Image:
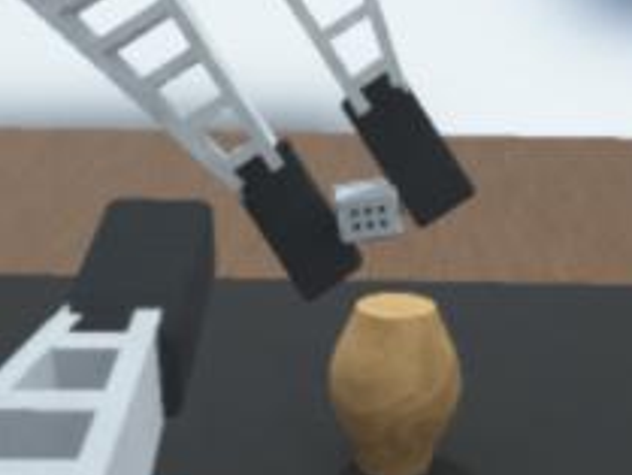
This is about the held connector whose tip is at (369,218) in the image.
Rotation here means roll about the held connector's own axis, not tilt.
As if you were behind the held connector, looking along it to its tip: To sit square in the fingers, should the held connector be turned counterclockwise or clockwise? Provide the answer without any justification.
Clockwise
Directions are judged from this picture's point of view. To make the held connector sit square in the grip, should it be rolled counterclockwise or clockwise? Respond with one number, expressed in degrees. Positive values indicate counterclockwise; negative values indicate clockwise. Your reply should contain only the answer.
+24.4
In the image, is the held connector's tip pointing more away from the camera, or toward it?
Toward
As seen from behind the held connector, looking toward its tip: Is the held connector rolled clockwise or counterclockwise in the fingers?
Counterclockwise
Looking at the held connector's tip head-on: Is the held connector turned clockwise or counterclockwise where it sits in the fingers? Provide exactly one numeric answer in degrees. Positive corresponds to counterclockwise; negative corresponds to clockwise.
-24.4
